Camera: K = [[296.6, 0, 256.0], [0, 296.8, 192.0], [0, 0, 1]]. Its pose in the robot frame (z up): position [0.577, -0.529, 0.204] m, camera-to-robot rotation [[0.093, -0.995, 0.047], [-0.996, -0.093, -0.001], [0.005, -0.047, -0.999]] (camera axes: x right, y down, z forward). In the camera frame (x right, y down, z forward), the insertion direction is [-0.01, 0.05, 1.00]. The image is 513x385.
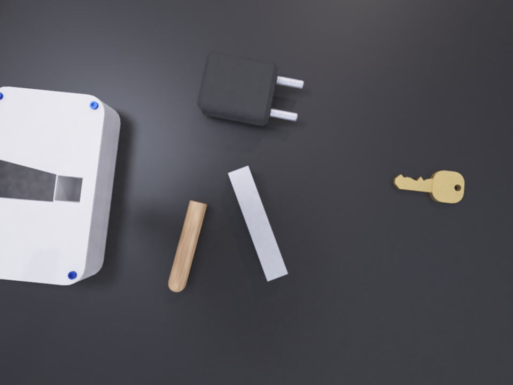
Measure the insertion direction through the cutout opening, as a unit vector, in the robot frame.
[0.00, 0.00, -1.00]

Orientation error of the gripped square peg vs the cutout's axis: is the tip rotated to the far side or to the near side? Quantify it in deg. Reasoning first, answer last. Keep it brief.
If it were straight, the gripped square peg would be seen about 36° from end-on
It's seen about 29° from end-on
Its back end leans 36 - 29 = 7° to the near side, so its tip points to the far side
Answer: 7 degrees to the far side

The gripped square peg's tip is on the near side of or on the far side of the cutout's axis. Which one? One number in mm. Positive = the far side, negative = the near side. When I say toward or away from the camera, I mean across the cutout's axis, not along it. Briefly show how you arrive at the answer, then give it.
Tip at [39, 187], cutout at [68, 189]
Gap along the axis ≈ 30.7 mm
Pushed straight in, it lands at [82, 190]
Its miss has a component of 14.2 px to the near side
Scale that way ≈ 1.93 px/mm
Offset = 14.2 / 1.93 = 7.4 mm
Answer: -7.4

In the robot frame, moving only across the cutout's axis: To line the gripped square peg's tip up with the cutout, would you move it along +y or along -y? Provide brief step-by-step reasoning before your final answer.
Move toward the bottom of the picture ≈ -0.3 mm, along [-1.00, 0.00, 0.00]
Move to the far side ≈ 7.4 mm, along [0.00, 1.00, 0.00]
y: -0.3 × 0.0 + 7.4 × 1.0 = 7.4 mm
Answer: +y

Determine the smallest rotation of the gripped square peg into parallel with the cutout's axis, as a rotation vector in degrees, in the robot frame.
[-7, -3, 0]

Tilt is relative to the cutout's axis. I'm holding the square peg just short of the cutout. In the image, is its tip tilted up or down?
Down

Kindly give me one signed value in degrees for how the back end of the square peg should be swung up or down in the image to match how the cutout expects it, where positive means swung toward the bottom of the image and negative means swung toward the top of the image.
+3°

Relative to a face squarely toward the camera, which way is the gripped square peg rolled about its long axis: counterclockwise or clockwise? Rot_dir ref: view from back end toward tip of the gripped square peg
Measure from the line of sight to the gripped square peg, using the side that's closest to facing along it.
Counterclockwise

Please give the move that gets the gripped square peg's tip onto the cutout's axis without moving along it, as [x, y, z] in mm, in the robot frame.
[0.3, 7.4, 0.0]

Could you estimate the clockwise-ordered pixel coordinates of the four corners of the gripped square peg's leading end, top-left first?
[26, 171], [56, 174], [53, 202], [22, 200]

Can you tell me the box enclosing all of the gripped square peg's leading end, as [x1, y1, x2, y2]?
[22, 171, 56, 202]

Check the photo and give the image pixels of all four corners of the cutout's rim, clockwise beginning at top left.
[57, 175], [83, 177], [79, 203], [54, 200]

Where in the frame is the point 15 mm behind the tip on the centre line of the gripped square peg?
[15, 183]

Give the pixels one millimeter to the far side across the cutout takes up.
1.9

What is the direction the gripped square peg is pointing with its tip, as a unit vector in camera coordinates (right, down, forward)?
[-0.13, 0.08, 0.99]

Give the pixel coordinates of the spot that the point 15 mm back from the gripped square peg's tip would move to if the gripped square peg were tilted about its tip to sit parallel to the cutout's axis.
[10, 184]
